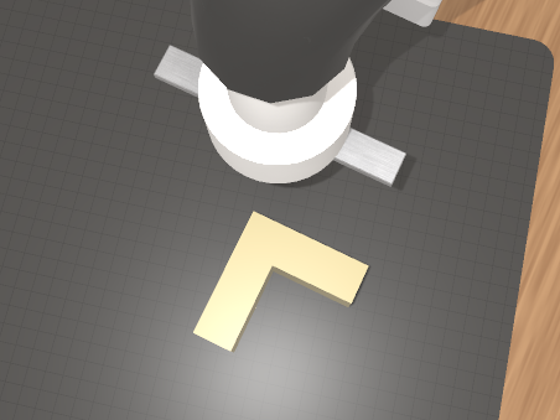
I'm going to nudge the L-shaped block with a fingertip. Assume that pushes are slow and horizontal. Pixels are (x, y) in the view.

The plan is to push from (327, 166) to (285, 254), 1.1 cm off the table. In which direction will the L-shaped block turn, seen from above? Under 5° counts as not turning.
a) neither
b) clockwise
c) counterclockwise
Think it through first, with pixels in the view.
In the view, it goes mostly down.
The center of mass is at (273, 277).
The push's line passes through the center of mass.
Pushing down, through the center of mass, slides it with almost no turn.
Answer: a
